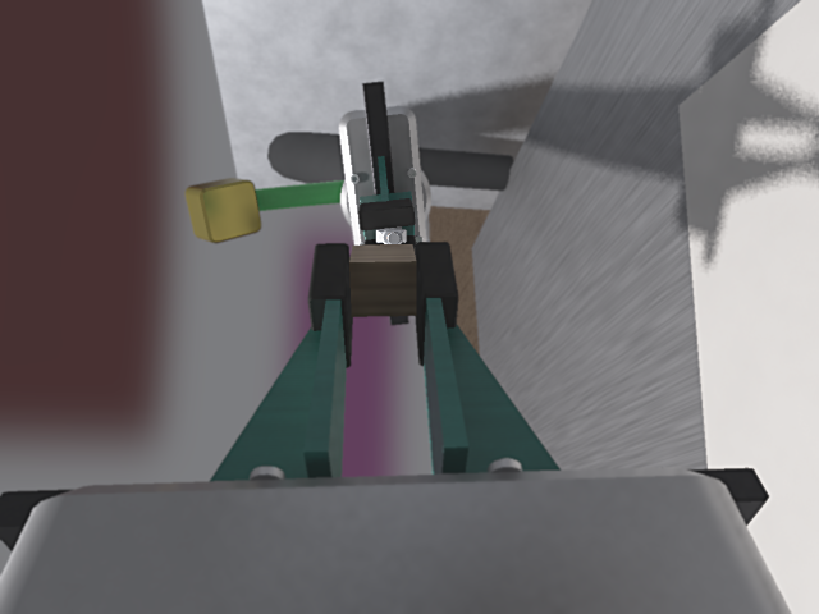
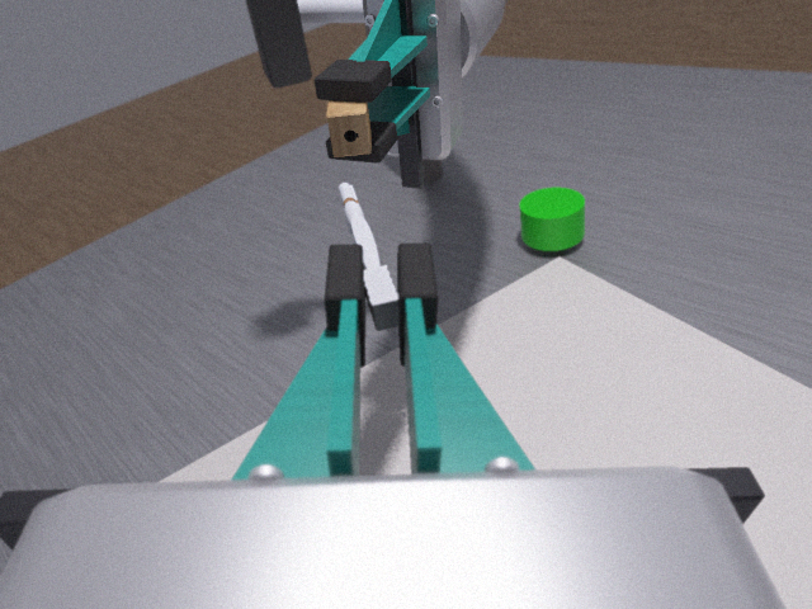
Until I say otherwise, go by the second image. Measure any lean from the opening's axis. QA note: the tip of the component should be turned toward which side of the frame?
Right
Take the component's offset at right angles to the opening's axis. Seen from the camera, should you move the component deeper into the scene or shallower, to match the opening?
Shallower
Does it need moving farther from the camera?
No.
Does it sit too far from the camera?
Yes.
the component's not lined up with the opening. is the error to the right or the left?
to the left
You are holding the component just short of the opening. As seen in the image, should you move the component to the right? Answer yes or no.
Yes
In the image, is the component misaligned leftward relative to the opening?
Yes
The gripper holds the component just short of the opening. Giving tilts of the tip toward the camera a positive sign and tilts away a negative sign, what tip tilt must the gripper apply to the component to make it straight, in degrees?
+3°
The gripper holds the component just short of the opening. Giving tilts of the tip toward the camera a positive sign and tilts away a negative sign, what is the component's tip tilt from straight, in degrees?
-3°
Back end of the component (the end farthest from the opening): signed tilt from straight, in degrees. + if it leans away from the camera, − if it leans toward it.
-3°
